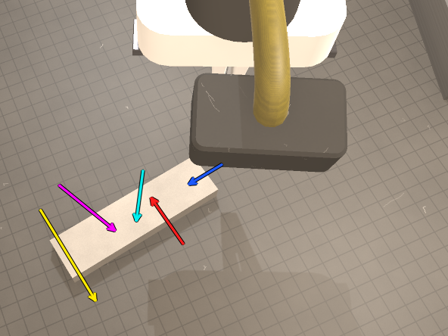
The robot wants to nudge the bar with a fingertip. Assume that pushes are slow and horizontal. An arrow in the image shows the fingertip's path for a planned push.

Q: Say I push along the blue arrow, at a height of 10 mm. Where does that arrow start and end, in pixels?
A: From (221, 164) to (189, 183)

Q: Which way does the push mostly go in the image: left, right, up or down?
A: left

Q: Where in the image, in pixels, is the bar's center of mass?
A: (135, 217)

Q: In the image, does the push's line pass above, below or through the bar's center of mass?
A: Through it

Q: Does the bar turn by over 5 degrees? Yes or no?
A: No
